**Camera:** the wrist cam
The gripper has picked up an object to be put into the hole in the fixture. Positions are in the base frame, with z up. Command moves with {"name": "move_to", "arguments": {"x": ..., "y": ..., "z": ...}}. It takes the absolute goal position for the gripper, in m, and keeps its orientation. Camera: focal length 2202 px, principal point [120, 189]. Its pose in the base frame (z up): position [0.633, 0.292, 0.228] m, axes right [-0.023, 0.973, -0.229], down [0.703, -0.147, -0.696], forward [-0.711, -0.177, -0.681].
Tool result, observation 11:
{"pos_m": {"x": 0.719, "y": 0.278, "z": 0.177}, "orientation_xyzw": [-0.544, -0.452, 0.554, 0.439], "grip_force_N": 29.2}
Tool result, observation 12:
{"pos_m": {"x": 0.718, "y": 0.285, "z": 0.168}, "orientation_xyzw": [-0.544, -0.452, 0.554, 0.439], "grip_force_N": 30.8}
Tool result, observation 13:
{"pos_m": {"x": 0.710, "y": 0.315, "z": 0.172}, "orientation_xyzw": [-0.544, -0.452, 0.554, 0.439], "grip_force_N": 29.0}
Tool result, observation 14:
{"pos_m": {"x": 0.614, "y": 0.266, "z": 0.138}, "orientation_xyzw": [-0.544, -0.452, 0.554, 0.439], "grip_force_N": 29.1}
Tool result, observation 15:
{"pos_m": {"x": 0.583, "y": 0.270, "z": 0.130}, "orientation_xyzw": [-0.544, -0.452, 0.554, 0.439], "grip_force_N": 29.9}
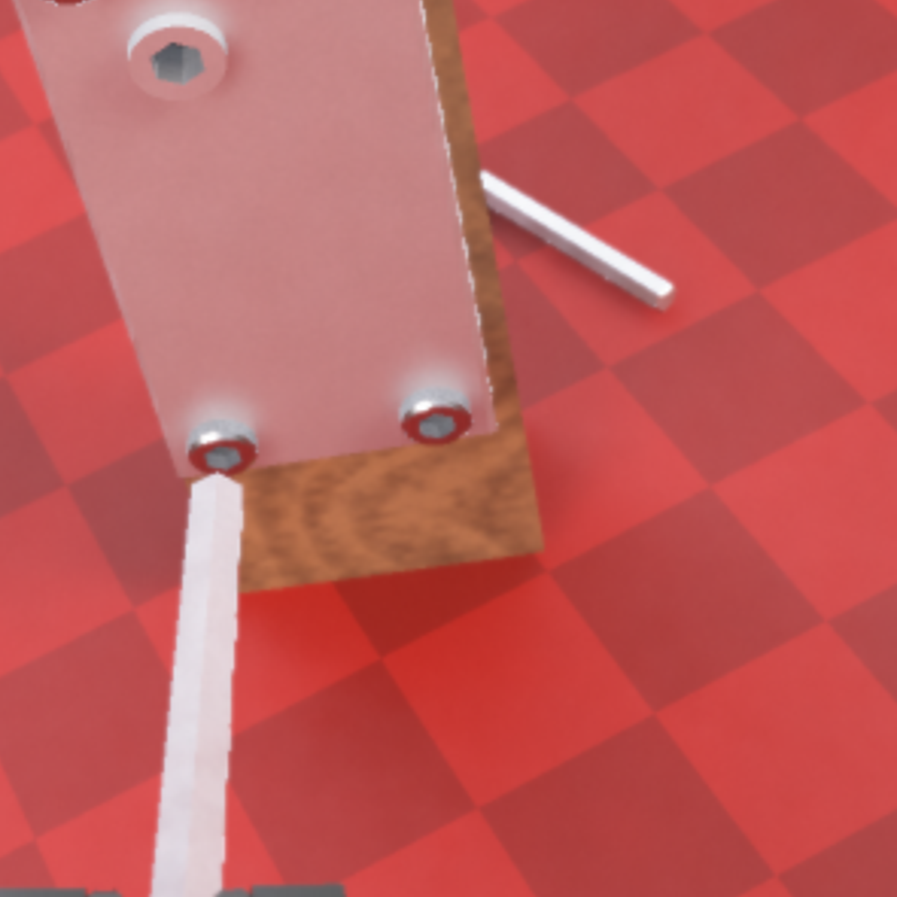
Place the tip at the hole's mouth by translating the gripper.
{"name": "move_to", "arguments": {"x": 0.541, "y": 0.268, "z": 0.133}}
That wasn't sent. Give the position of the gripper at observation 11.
{"x": 0.719, "y": 0.278, "z": 0.177}
